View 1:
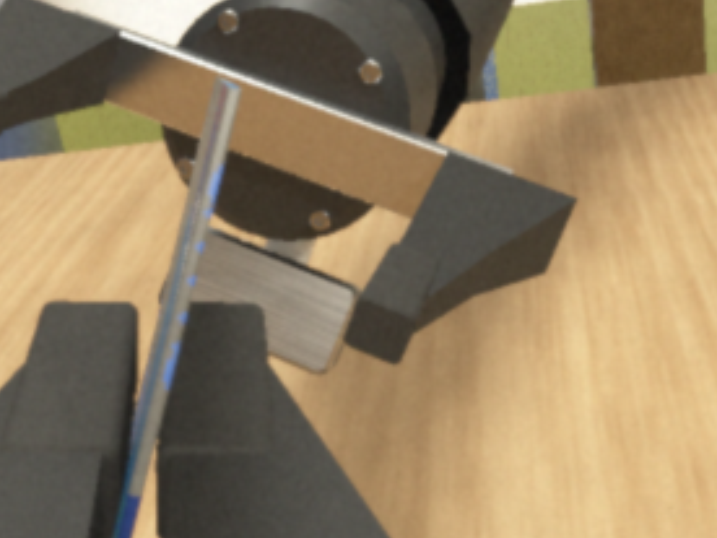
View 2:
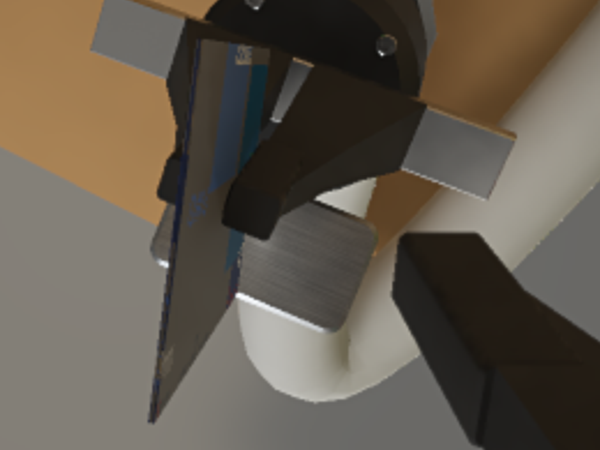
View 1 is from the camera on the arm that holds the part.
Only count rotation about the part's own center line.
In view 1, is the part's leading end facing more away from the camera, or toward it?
away
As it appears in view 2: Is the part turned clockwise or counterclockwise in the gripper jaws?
counterclockwise
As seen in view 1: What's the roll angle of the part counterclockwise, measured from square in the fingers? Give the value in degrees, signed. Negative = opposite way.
-13
